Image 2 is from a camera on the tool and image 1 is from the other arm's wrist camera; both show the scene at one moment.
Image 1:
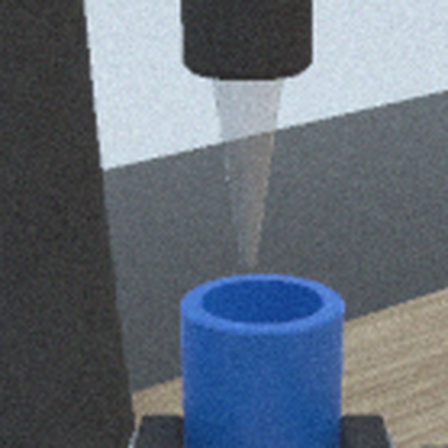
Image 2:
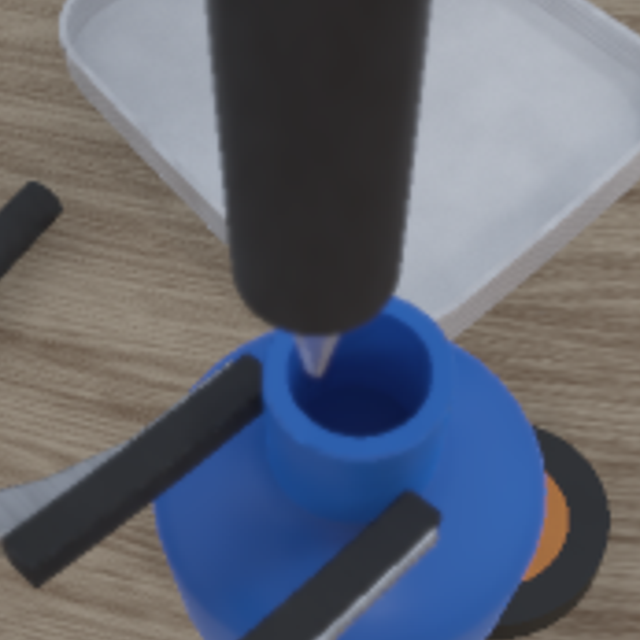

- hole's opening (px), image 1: (262, 300)
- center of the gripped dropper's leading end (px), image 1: (248, 264)
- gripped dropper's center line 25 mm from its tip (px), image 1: (247, 54)
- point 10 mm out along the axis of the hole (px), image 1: (262, 224)
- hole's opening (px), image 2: (359, 371)
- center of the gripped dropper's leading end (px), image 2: (315, 369)
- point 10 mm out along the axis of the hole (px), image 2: (362, 334)
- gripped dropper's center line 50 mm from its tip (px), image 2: (317, 95)
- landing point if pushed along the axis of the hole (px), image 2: (315, 392)
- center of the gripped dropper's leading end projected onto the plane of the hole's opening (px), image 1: (248, 315)

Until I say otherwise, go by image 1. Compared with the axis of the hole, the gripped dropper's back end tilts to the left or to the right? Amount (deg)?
0°

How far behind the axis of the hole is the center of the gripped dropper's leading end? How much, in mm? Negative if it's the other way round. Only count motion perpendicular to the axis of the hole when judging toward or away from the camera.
-5.0

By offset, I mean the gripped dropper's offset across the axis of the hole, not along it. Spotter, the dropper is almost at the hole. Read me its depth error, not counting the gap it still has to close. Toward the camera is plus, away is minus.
+5.0 mm

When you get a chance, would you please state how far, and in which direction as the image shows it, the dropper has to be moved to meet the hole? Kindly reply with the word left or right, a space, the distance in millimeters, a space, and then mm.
right 1.7 mm

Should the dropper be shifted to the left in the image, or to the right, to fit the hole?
It should be shifted to the right.
